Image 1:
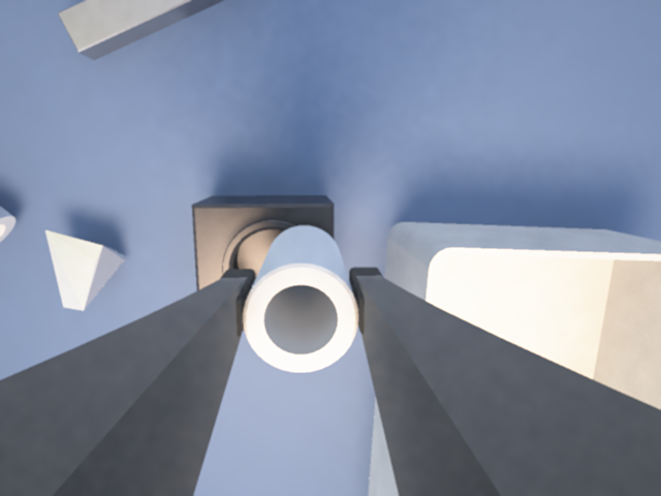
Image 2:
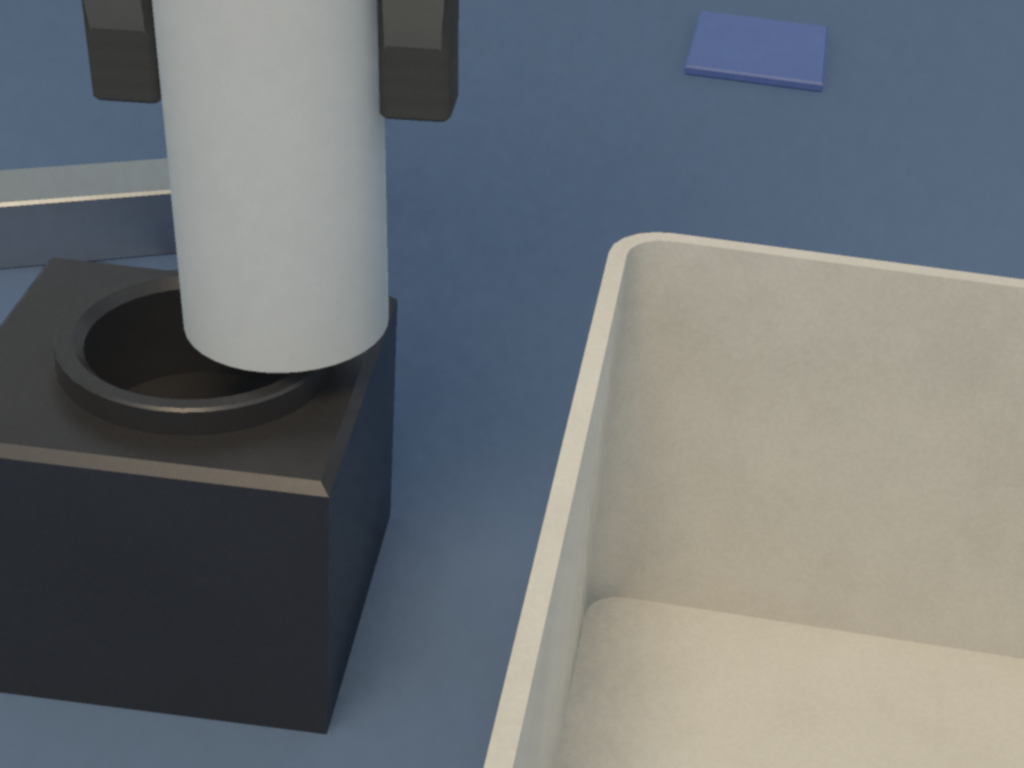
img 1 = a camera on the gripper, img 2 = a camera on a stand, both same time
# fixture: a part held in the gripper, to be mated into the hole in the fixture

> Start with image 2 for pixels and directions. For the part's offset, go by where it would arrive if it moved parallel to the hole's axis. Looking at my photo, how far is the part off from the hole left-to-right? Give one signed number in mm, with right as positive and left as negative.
+13.2 mm
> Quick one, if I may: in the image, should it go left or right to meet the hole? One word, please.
left
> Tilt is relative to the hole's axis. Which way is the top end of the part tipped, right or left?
It's tipped left.
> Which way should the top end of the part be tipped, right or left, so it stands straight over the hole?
It should be tipped right.
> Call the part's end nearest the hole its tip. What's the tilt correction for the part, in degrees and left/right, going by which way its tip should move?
2° left
